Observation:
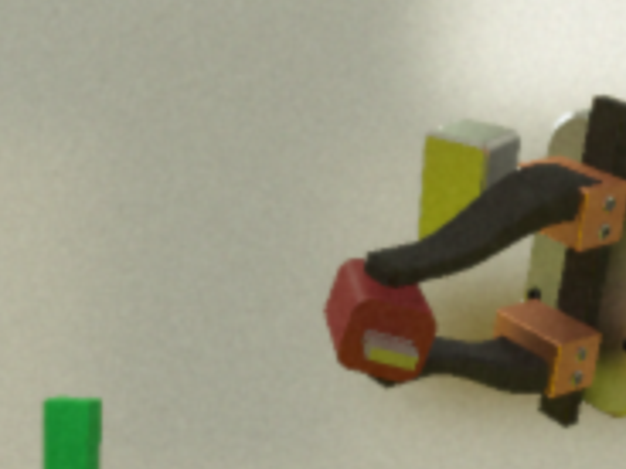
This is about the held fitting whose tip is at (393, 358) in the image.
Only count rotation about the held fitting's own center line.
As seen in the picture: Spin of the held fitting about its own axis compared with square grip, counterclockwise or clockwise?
clockwise
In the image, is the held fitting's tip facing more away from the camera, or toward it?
toward
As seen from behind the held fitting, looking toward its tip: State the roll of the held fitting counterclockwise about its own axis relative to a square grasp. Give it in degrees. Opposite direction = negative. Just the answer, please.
14.3
